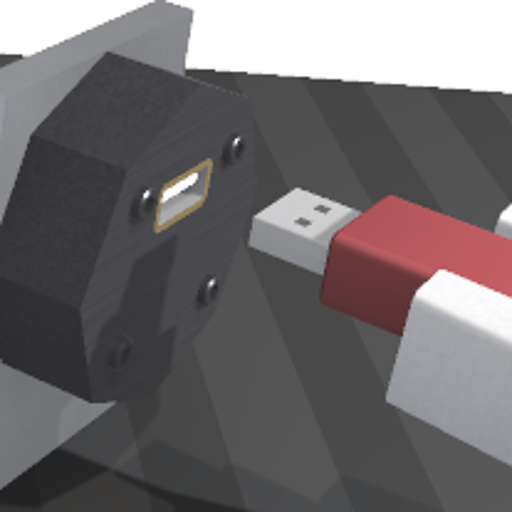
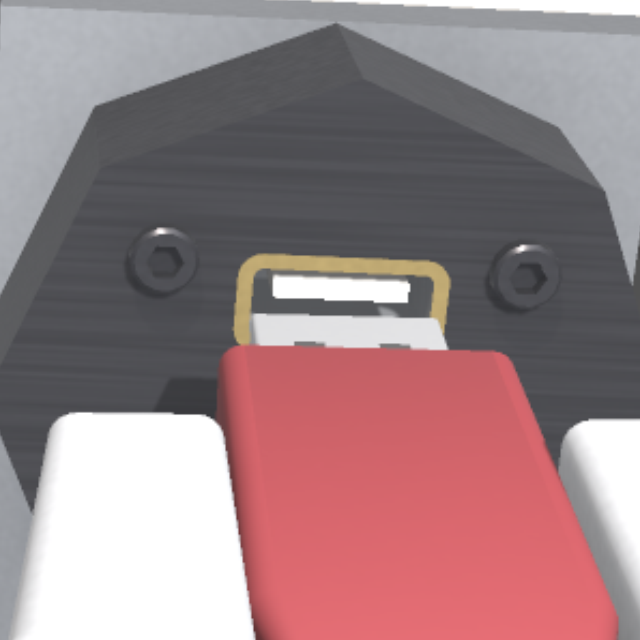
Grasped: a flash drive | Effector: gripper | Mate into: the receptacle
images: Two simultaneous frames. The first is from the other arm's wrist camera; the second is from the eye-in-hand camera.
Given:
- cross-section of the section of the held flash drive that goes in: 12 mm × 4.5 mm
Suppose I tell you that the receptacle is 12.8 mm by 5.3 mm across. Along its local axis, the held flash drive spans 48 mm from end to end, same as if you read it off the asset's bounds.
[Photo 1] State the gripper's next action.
Shift the flash drive 1.6 mm toward the bottom of the picture and 3.0 mm to the far side. Then slide it straight in.
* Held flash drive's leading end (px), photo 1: (272, 215)
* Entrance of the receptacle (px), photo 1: (183, 195)
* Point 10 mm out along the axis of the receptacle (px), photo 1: (248, 219)
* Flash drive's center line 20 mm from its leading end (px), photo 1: (410, 269)
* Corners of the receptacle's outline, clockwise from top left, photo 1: (163, 191), (208, 164), (202, 198), (157, 226)
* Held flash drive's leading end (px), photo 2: (342, 346)
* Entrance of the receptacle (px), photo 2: (341, 306)
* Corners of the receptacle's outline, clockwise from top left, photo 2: (254, 268), (435, 276), (426, 345), (248, 337)
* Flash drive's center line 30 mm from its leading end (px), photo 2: (395, 567)
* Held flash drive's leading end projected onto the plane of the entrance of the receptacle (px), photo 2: (317, 269)
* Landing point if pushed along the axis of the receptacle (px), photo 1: (179, 181)

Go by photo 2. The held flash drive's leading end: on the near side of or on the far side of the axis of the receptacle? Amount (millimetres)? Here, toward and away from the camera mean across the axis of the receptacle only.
Near side, 3.3 mm

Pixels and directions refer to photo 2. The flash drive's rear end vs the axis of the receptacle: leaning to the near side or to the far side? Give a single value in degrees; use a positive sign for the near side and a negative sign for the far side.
1

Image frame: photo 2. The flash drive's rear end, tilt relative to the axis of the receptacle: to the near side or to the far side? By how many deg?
Near side, 1°
